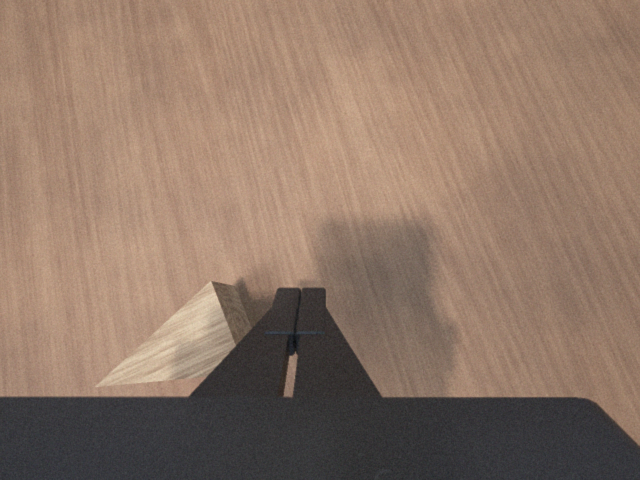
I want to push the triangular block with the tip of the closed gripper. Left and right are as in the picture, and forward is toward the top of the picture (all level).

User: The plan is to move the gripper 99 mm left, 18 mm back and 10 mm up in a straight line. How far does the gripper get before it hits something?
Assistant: All the way
